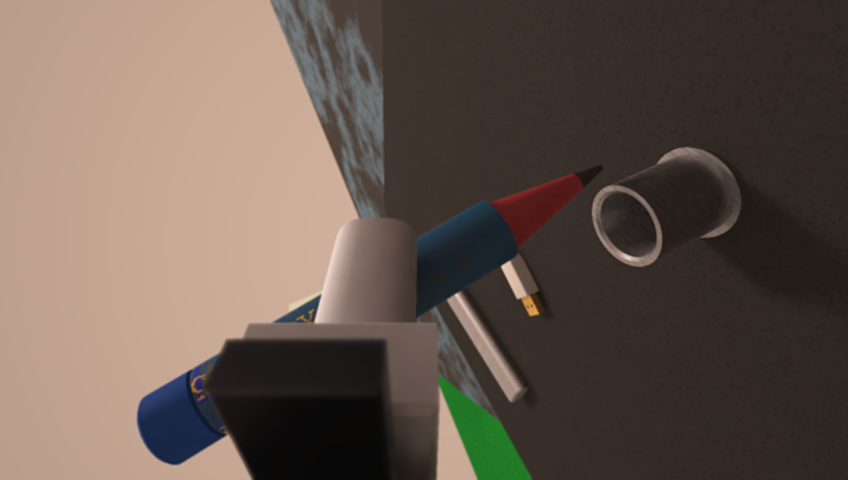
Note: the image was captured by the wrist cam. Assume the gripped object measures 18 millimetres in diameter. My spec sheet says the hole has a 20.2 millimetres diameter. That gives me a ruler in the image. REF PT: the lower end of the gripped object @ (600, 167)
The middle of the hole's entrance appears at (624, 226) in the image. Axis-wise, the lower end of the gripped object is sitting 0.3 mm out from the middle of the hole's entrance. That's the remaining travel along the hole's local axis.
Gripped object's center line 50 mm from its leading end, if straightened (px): (450, 231)
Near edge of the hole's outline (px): (649, 218)

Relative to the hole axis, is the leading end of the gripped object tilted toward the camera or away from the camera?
Toward

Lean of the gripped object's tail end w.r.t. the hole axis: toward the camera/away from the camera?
Away
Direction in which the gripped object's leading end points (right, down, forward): [0.85, -0.50, 0.17]
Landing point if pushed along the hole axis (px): (601, 167)

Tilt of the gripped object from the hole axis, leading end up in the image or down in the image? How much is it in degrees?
Up, 7 degrees

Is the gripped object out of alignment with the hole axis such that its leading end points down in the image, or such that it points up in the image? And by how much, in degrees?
Up, 7 degrees
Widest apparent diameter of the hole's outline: 71 px
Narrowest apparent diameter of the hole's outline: 48 px
